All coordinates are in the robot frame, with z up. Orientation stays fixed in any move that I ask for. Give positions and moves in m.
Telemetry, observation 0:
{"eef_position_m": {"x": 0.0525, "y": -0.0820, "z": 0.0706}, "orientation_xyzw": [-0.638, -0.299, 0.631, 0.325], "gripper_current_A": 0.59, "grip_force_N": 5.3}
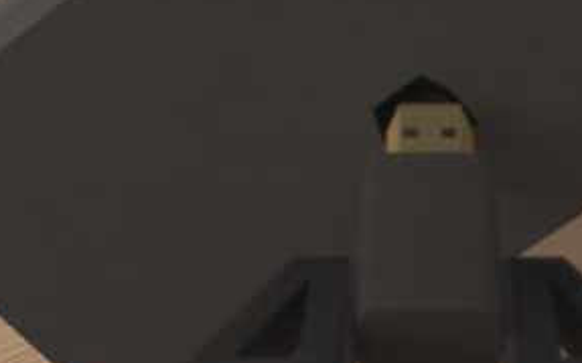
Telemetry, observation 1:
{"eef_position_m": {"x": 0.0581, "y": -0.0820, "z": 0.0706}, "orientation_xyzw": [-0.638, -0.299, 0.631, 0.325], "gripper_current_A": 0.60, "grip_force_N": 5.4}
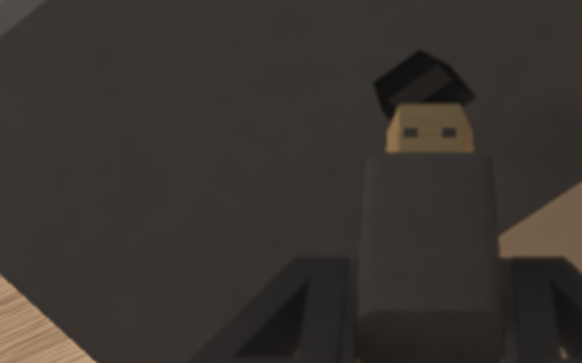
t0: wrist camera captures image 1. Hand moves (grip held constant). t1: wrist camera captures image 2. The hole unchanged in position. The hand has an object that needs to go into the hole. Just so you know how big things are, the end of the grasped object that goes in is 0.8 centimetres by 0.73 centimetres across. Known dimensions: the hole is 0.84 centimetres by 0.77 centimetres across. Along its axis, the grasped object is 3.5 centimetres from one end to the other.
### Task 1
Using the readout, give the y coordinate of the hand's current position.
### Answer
-0.0820
